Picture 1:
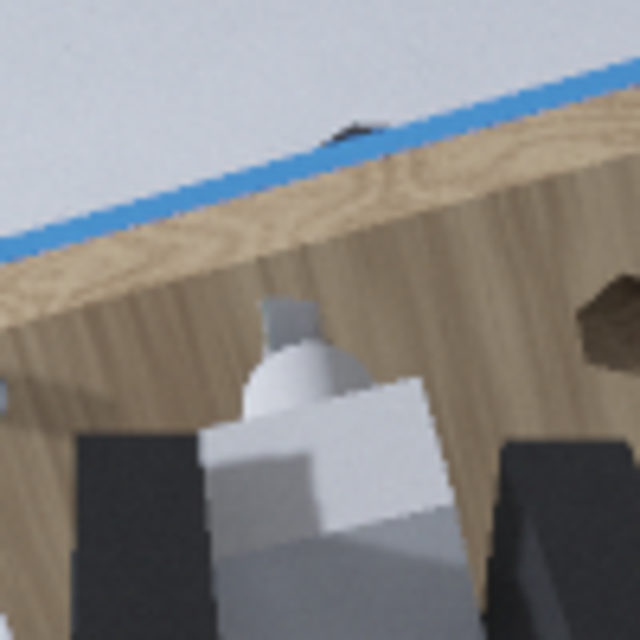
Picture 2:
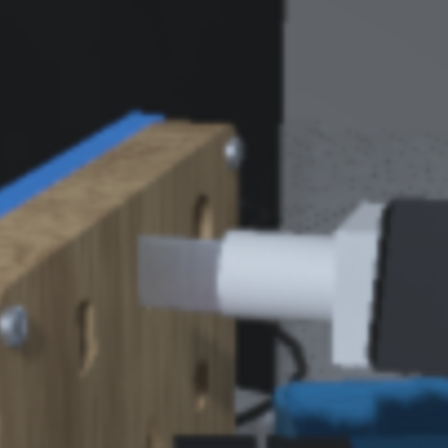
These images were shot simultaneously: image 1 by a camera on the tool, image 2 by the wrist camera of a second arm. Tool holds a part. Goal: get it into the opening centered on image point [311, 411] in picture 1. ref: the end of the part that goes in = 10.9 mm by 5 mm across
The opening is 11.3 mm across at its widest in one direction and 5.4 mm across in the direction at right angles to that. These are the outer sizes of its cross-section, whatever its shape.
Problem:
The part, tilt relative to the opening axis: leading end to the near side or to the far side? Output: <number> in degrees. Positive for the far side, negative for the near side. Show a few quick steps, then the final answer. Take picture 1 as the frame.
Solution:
If it were straight, the part would be seen about 25° from end-on
It's seen about 25° from end-on
Its tail end leans 25 - 25 = 0°
=> 0
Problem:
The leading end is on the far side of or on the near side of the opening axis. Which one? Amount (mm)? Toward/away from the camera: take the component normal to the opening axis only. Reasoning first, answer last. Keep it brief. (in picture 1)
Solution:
Picture 1: leading end at (300, 346), opening at (311, 411)
Picture 2: leading end at (143, 268), opening at (86, 335)
Let g be the gap along the axis, d the offset away from picture 1's camera, and s the offset to the right in picture 1
s ≈ 0.1 mm
In picture 1 it looks -5.8 mm out along the axis: 0.45 g + 0.89 d = -5.8
In picture 2 it looks 7.6 mm out along the axis: 0.94 g + 0.09 d + 0.33 s = 7.6
Solving: g = 9.1 mm, d = -11.1 mm
=> Near side, 11.1 mm
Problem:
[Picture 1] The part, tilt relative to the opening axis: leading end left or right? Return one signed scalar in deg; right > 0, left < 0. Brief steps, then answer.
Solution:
Leading end at (300, 346)
30 mm back along its center line: (328, 507)
If it were straight, that would be at (331, 510)
The difference has a component of 2.3 px left
At about 13.12 px/mm, that's 2.3 / 13.12 = 0.2 mm
Its tail end leans asin(0.2 / 30) = 0° that way
=> 0
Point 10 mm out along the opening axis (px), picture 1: (320, 460)
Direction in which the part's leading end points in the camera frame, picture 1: [-0.01, -0.50, 0.87]
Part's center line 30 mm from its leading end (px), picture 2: (339, 281)
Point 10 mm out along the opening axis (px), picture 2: (147, 340)
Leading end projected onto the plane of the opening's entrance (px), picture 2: (86, 264)
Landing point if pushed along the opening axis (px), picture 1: (292, 304)
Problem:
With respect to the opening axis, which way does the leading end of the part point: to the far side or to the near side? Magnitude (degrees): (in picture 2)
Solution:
0°
